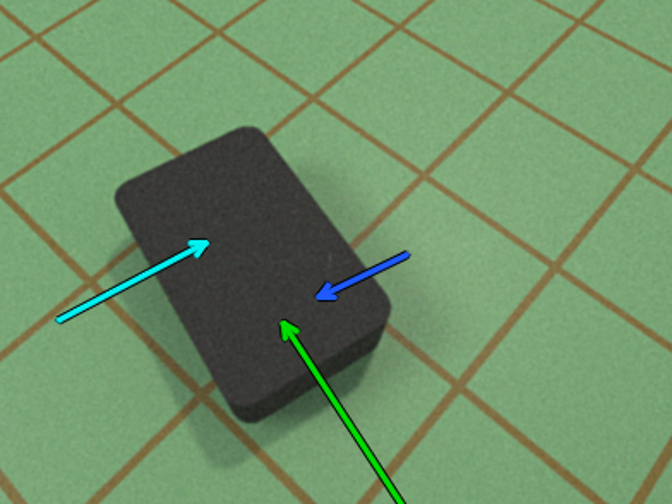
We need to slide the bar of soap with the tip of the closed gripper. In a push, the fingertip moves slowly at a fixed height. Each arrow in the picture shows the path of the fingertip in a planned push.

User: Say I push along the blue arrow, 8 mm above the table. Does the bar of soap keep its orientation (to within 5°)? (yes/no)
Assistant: no
